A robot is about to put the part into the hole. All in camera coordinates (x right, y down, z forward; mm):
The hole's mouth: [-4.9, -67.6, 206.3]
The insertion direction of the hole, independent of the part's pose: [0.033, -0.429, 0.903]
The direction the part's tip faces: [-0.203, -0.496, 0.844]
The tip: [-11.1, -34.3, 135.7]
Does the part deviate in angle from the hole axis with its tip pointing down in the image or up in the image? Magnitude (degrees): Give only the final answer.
Up, 5°
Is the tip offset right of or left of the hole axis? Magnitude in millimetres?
Left, 4 mm
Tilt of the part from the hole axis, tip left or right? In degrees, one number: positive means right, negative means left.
-14
